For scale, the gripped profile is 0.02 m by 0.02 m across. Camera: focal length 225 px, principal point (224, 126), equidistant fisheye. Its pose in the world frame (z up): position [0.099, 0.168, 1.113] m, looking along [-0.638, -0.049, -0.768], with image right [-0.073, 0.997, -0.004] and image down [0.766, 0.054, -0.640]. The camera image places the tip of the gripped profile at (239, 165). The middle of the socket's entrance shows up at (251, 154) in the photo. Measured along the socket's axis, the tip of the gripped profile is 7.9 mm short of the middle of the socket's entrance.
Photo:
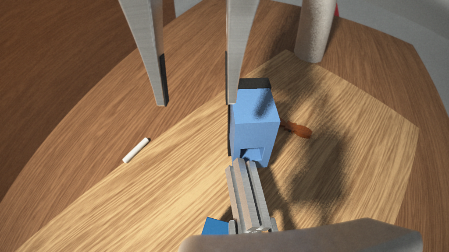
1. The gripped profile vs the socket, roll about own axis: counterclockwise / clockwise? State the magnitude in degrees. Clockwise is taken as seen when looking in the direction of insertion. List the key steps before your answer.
Across its tip, its midline runs from (230, 163) to (248, 168)
Matched to the socket, that would run from (229, 167) to (250, 164)
So it's rolled about 33° clockwise
Answer: 33° clockwise

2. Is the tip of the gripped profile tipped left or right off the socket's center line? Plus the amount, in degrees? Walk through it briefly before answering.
Tip at (239, 165)
50 mm back along its center line: (250, 216)
If it were straight, that would be at (246, 218)
The difference has a component of 5.2 px right
At about 1.25 px/mm, that's 5.2 / 1.25 = 4.2 mm
Its tail end leans asin(4.2 / 50) = 5° that way, so its tip points left
Answer: 5° left

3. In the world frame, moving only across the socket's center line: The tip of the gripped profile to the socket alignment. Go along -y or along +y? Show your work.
Move right ≈ 12.2 mm, along [-0.14, 0.98, 0.15]
Move to the far side ≈ -3.2 mm, along [-0.02, 0.14, -0.99]
y: 12.2 × 0.98 + -3.2 × 0.14 = 11.5 mm
Answer: +y

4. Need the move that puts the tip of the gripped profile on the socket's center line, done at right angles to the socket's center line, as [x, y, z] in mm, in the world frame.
[-1.6, 11.5, 5.0]

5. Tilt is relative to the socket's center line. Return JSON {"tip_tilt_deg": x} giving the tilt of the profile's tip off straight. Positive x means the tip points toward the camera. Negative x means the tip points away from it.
{"tip_tilt_deg": -4}

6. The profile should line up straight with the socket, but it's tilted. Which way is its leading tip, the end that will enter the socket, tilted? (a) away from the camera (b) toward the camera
a

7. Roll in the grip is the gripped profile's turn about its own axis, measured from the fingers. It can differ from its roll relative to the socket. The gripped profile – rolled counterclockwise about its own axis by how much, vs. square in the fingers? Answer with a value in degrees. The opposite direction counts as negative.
-30

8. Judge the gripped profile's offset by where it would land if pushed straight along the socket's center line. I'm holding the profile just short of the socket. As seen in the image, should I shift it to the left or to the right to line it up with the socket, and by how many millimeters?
To the right, 12.2 mm

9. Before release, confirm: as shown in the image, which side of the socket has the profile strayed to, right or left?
Left

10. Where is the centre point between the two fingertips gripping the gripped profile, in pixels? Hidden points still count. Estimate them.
(251, 219)

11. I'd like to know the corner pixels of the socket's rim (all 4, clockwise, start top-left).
(241, 149), (264, 147), (261, 159), (239, 161)

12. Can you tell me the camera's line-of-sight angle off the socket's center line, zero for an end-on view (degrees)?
58

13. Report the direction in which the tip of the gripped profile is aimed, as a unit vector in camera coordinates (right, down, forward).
[-0.14, -0.70, 0.70]

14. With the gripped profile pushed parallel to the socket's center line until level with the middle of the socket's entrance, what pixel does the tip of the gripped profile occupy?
(238, 158)

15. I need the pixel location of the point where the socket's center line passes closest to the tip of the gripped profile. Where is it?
(252, 162)
